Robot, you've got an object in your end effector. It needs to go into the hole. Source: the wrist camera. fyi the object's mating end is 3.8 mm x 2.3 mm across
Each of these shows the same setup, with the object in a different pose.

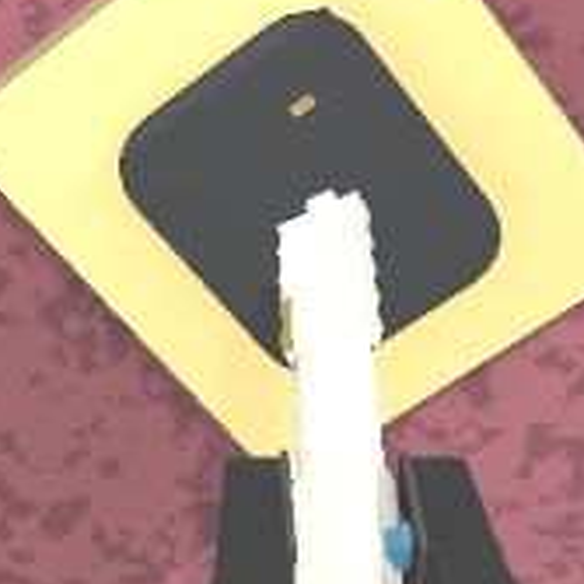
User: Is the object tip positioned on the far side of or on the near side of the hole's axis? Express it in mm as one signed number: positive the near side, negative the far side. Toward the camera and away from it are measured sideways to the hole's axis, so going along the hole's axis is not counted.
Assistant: -0.8
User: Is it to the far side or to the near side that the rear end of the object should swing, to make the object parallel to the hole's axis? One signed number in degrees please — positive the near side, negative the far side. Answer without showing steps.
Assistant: 5
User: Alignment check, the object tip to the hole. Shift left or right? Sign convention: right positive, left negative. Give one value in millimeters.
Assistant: -0.6
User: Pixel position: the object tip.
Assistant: (322, 201)
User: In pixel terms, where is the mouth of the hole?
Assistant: (303, 108)
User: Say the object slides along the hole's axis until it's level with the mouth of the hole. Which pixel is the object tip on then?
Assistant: (308, 112)
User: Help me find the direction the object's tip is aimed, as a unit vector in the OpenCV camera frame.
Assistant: [0.03, -0.59, 0.81]
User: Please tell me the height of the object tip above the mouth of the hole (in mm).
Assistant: 30.1 mm

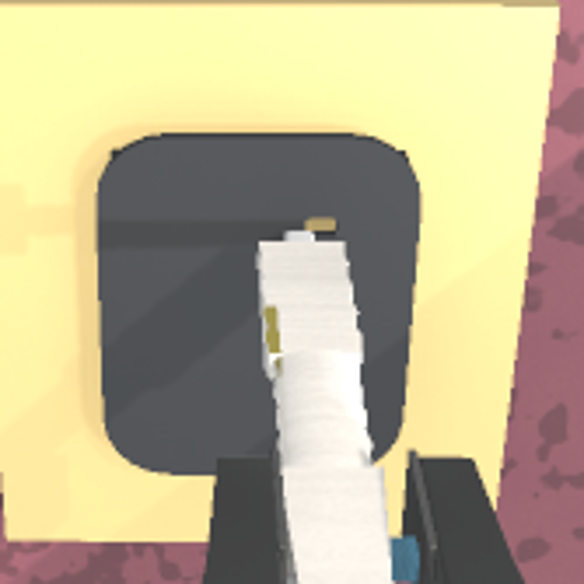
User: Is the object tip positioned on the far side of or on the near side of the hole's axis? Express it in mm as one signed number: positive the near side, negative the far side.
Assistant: -0.2
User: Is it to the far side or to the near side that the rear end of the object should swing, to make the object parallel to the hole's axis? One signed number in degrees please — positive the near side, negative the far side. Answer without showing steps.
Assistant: 0
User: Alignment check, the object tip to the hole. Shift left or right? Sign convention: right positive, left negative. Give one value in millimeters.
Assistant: 3.0
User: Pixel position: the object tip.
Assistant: (299, 239)
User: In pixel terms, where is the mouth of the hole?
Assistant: (321, 228)
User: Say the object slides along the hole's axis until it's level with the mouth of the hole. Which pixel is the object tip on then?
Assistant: (298, 232)
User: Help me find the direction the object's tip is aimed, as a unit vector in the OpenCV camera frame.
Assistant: [0.00, -0.50, 0.86]
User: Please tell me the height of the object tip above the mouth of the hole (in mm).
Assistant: 1.8 mm

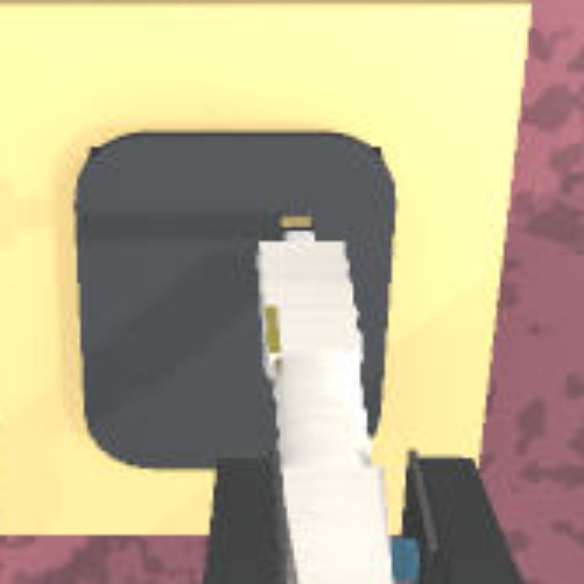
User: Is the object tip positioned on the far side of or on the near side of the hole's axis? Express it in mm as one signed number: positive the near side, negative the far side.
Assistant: 0.0
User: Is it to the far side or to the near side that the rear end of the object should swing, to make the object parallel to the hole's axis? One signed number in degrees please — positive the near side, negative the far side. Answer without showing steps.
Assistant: 0
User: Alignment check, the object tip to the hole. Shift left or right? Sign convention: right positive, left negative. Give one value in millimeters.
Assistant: 0.0
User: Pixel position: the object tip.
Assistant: (299, 239)
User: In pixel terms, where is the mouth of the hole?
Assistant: (297, 224)
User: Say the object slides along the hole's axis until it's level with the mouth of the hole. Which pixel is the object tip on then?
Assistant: (297, 224)
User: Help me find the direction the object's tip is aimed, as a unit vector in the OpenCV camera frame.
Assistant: [0.00, -0.50, 0.86]
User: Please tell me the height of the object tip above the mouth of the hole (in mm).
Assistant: 4.2 mm

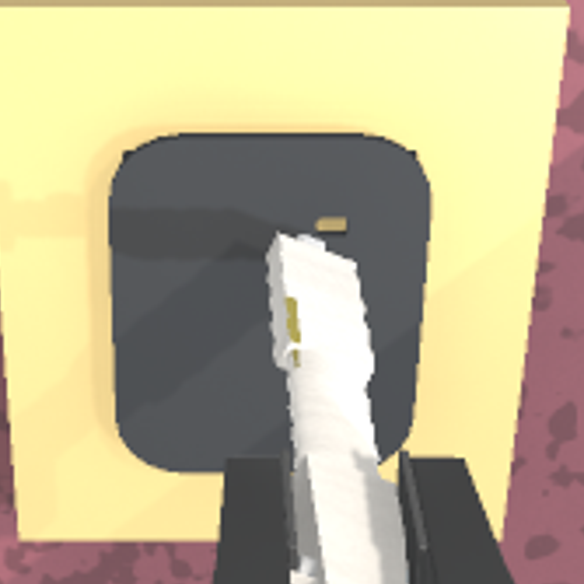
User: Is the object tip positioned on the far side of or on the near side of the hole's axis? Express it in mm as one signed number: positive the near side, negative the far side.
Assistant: -0.4
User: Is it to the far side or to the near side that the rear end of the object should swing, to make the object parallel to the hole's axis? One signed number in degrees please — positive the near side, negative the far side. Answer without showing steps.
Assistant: -1
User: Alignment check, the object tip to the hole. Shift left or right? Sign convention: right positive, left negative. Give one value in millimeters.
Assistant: 3.3
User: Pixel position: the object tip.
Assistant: (309, 244)
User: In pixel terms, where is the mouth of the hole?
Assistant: (332, 227)
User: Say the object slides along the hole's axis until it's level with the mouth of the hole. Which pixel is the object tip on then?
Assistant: (307, 234)
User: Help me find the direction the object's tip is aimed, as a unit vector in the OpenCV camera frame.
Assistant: [0.01, -0.49, 0.87]
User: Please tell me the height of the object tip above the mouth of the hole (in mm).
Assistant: 3.0 mm

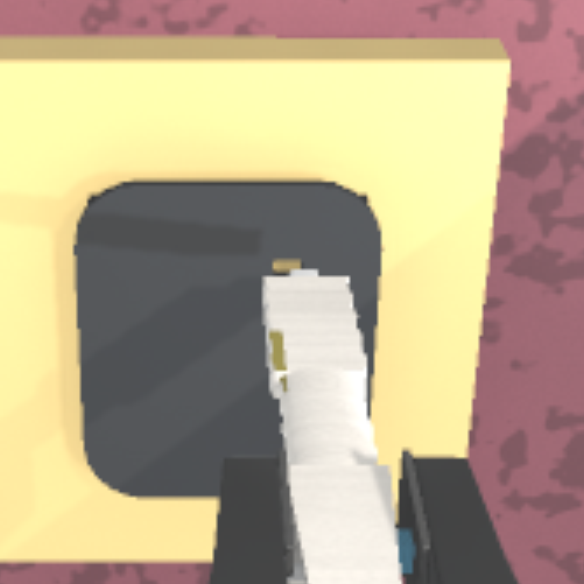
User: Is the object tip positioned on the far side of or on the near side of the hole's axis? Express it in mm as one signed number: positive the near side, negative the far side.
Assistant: 3.5
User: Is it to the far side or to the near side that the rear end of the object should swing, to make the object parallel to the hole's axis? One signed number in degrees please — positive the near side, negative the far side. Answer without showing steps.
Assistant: -6
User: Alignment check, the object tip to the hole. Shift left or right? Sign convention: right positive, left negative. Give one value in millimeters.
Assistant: -2.0
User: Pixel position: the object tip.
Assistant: (303, 277)
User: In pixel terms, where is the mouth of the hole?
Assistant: (287, 268)
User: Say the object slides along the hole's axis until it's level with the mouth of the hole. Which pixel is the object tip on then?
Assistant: (299, 244)
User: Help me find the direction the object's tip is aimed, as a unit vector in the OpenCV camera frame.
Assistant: [0.00, -0.42, 0.91]
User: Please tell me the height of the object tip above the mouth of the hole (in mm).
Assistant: 9.6 mm
